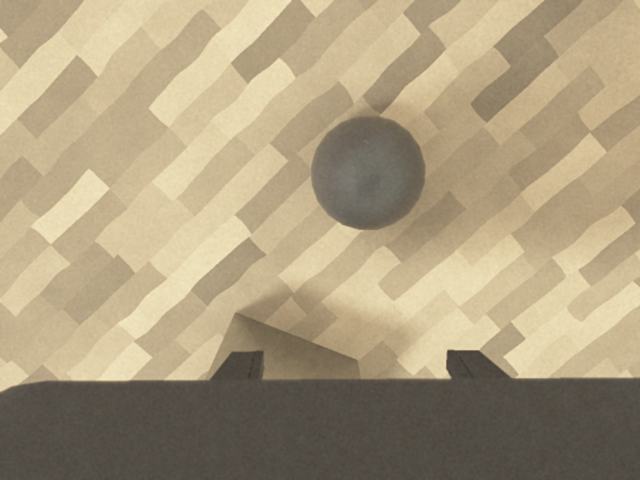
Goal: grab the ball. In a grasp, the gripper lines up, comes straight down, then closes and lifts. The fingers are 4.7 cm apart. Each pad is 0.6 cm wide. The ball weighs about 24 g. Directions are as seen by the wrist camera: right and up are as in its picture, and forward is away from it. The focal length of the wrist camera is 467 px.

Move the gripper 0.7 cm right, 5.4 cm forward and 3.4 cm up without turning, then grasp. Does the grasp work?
No

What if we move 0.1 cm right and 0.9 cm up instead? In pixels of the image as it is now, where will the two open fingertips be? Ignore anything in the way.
(266, 323) and (448, 323)

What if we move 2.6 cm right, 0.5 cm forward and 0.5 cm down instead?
(362, 372) and (537, 371)

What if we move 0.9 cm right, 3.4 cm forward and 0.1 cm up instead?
(304, 329) and (446, 328)

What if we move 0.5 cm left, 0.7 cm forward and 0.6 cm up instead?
(248, 331) and (420, 330)

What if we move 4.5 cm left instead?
(89, 359) and (271, 358)

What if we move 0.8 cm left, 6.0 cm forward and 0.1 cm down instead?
(261, 322) and (382, 321)

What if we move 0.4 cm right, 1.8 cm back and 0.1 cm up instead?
(273, 378) and (486, 377)
